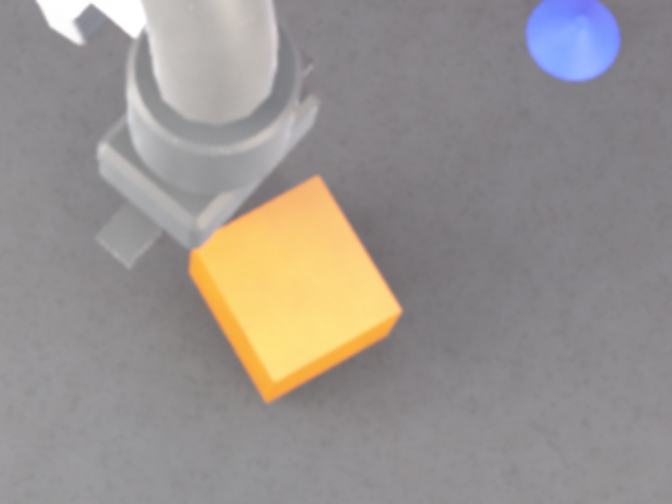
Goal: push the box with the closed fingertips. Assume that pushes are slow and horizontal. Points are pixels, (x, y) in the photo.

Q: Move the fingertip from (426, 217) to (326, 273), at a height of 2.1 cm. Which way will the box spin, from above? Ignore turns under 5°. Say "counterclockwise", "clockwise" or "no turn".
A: no turn
